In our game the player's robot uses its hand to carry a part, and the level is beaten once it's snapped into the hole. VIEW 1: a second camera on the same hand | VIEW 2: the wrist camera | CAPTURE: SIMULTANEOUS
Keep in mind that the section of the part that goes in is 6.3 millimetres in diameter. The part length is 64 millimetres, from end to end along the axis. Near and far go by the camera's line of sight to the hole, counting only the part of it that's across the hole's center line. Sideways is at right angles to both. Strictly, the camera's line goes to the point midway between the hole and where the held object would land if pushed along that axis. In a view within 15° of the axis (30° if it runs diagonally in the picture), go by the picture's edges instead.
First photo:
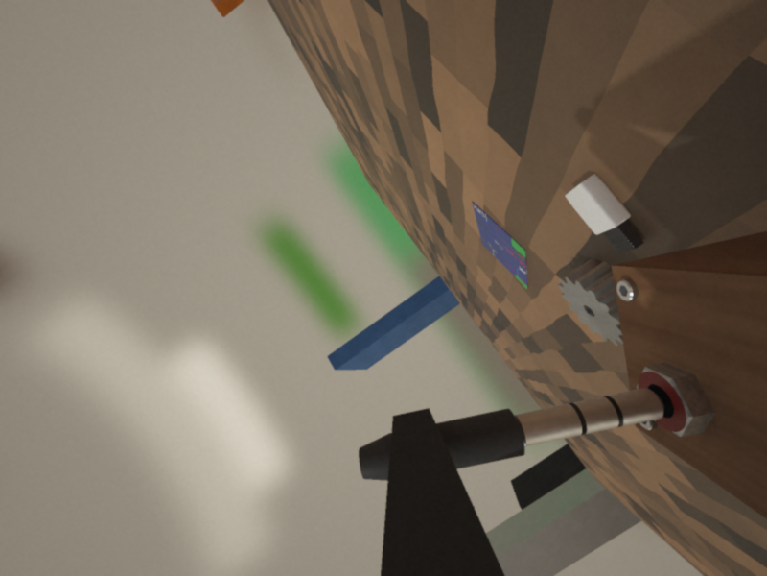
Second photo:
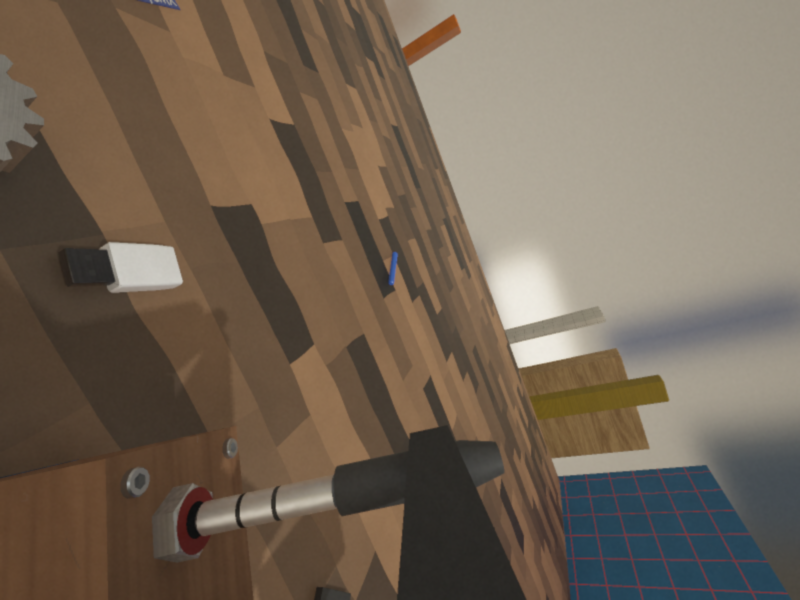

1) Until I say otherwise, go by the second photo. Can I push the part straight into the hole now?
Yes. It's lined up and straight, so push it straight in.
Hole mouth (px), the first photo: x=660, y=400
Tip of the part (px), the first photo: x=655, y=402
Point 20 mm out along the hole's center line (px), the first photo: x=566, y=420
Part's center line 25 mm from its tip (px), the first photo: x=538, y=426
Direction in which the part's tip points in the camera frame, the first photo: [0.98, -0.22, -0.03]
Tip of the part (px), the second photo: x=201, y=519
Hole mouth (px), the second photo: x=197, y=519
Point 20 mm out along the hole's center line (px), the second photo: x=288, y=500
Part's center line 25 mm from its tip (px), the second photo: x=317, y=495
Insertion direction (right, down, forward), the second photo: [-0.98, 0.22, 0.03]
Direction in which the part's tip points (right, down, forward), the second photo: [-0.98, 0.22, 0.03]
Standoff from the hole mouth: 1.1 mm
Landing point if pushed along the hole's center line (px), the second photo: x=196, y=520
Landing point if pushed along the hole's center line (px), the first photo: x=660, y=401
